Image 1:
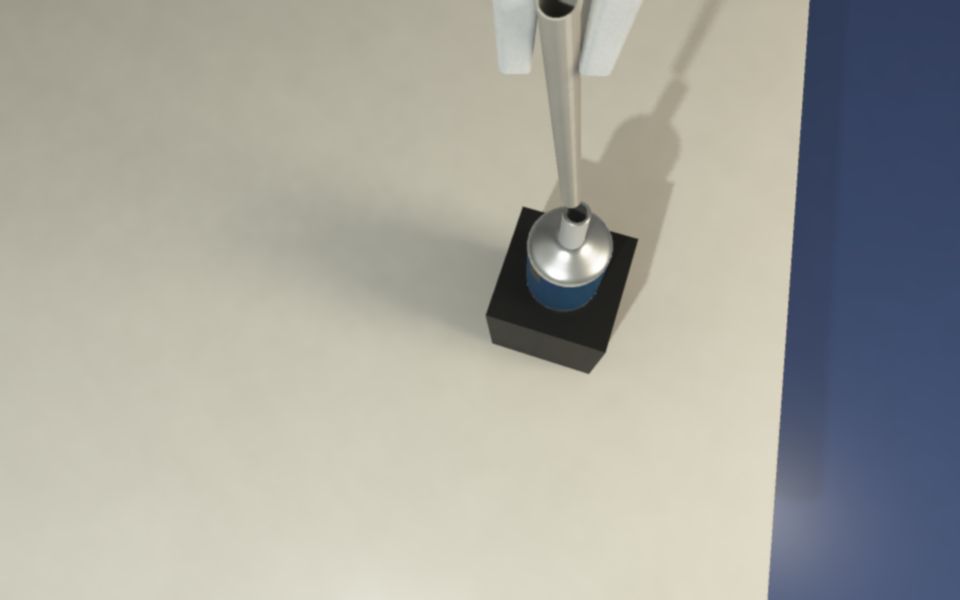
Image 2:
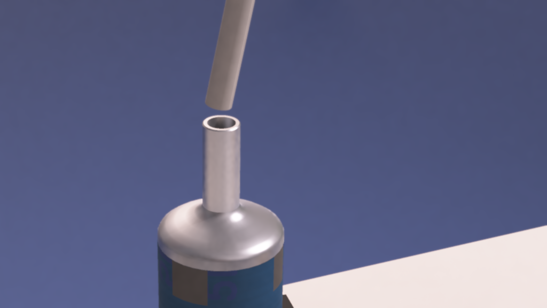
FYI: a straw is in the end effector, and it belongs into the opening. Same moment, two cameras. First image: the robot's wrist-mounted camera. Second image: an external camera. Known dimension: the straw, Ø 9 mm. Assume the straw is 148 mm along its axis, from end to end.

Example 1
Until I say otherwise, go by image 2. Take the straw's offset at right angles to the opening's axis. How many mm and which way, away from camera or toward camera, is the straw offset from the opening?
4.5 mm toward the camera.
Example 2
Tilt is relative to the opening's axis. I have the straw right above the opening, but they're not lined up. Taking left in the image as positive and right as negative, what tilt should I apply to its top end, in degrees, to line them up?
11°
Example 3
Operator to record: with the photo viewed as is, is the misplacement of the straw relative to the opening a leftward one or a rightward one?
Leftward
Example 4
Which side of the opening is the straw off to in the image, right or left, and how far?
Left, 1.0 mm
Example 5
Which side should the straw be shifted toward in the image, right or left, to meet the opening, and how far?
Right, 1.0 mm
